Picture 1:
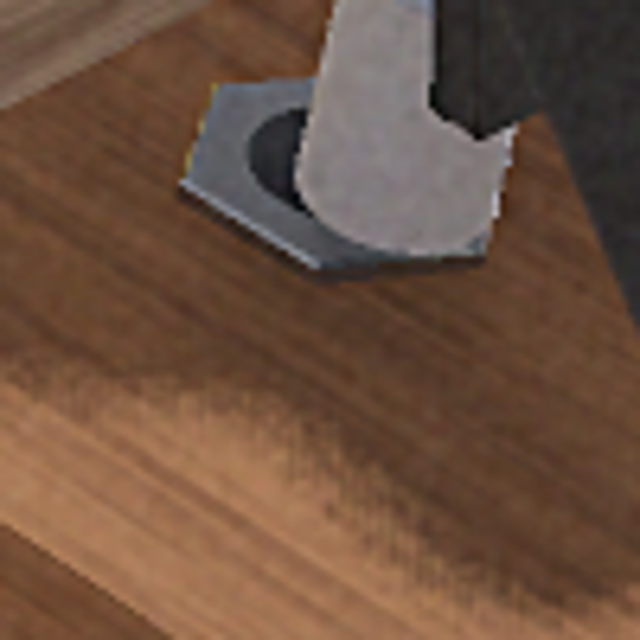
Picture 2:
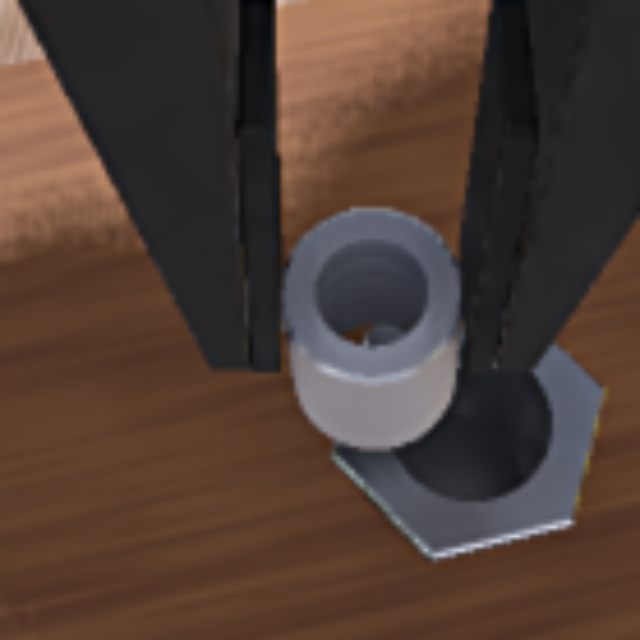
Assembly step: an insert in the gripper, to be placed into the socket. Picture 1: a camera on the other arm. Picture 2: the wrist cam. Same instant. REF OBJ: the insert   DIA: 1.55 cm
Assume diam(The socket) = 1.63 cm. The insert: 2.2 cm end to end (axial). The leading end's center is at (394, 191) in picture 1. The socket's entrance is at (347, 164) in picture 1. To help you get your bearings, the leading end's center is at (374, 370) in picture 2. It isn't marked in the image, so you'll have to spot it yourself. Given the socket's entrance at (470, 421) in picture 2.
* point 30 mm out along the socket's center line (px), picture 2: (504, 317)
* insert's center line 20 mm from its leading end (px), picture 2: (372, 300)
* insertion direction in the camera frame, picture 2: [0.00, 0.36, 0.93]
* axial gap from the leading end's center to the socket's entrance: 5.0 mm
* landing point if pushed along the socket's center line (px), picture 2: (373, 386)
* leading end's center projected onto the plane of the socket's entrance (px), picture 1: (383, 242)
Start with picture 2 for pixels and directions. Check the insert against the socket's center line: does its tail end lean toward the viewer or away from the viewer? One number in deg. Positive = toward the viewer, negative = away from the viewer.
+1
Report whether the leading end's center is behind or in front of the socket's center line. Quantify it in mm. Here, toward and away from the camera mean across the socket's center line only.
behind, 1.4 mm
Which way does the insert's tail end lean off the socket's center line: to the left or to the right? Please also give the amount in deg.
left, 2°
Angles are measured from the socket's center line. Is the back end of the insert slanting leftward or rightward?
It slants leftward.
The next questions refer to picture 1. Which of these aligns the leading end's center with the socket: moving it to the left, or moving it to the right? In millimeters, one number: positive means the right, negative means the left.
-3.9
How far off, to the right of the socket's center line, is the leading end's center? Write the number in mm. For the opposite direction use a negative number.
+3.9
